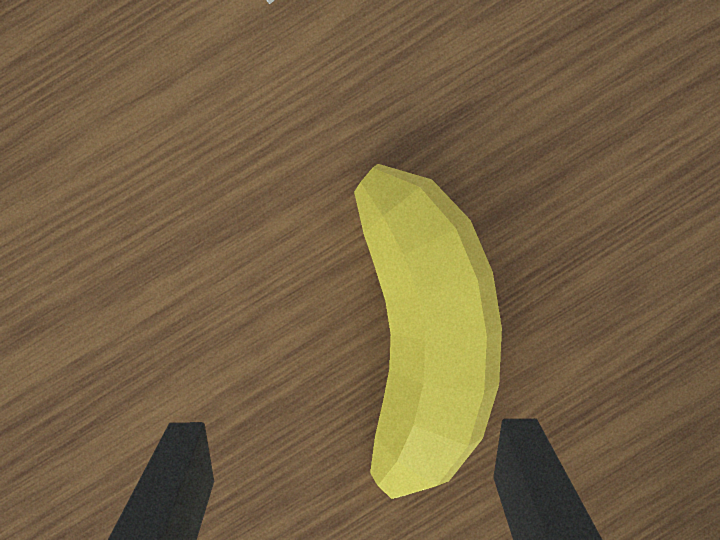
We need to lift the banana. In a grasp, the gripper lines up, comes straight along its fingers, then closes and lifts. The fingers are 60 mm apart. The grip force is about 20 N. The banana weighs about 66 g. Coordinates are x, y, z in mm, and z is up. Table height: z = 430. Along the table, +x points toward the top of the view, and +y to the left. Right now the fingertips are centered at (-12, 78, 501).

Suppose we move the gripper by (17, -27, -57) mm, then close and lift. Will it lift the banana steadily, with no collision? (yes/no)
yes

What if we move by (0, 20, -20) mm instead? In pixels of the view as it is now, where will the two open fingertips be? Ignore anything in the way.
(152, 424) and (396, 422)

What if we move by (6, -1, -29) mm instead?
(243, 390) and (469, 388)
